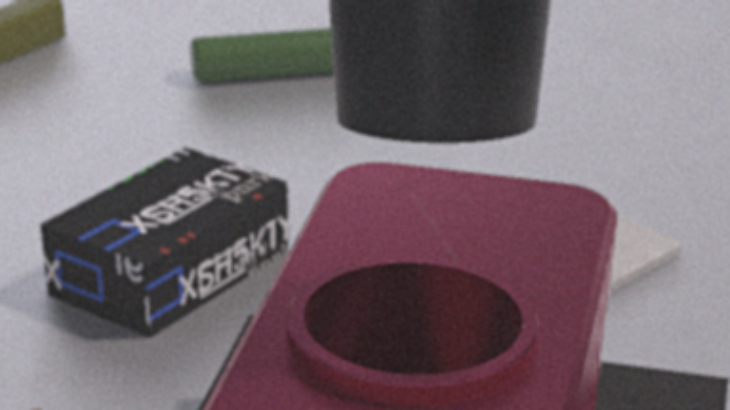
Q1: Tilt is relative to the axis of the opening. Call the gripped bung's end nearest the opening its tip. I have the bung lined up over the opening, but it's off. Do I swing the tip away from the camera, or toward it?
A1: Away from the camera.
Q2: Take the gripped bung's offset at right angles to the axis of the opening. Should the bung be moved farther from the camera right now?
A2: No
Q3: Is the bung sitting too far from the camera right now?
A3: Yes
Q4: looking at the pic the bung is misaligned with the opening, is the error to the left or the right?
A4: to the right
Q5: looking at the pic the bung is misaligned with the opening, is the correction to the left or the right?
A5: to the left
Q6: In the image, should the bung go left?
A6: Yes
